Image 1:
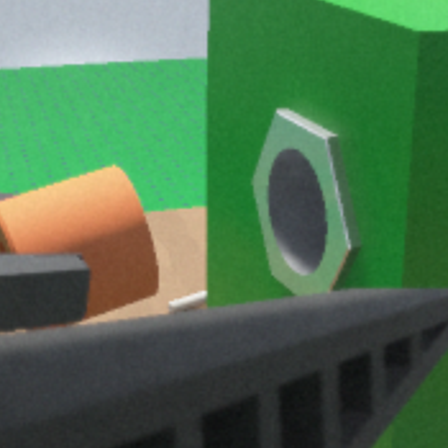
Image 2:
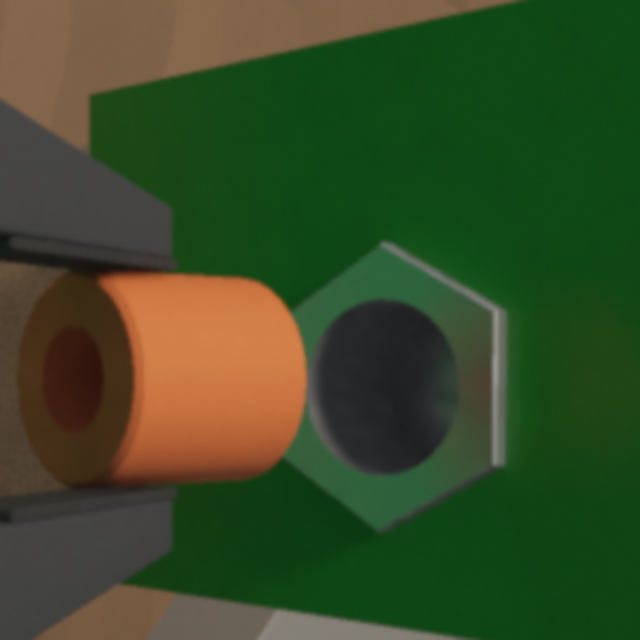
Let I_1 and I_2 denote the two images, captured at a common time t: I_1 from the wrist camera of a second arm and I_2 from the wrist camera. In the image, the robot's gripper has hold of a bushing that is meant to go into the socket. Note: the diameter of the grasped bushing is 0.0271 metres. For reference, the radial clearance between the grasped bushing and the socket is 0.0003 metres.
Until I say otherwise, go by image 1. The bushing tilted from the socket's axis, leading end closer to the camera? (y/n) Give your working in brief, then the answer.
If it were straight, the bushing would be seen about 73° from end-on
It's seen about 76° from end-on
Its back end leans 76 - 73 = 3° farther from the camera, so its leading end points closer to the camera
Final answer: Yes
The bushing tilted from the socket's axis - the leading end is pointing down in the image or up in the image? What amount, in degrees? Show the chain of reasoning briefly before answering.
Leading end at [132, 231]
10 mm back along its center line: [86, 246]
If it were straight, that would be at [85, 238]
The difference has a component of 7.9 px down in the image
At about 5.09 px/mm, that's 7.9 / 5.09 = 1.6 mm
Its back end leans asin(1.6 / 10) = 9° that way, so its leading end points up in the image
Final answer: 9 degrees up
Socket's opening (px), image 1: [295, 211]
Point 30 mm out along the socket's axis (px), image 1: [167, 232]
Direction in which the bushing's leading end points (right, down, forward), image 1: [0.79, -0.29, 0.54]
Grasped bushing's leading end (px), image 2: [234, 379]
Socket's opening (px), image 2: [379, 387]
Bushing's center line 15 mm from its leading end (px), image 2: [146, 379]
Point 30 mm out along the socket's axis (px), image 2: [261, 384]
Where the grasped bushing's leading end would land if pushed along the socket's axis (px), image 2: [385, 383]
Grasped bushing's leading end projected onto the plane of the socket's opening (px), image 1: [294, 206]
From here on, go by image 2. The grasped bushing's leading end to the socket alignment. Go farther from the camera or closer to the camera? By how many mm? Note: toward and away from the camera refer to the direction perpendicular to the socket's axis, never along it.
1.1 mm farther
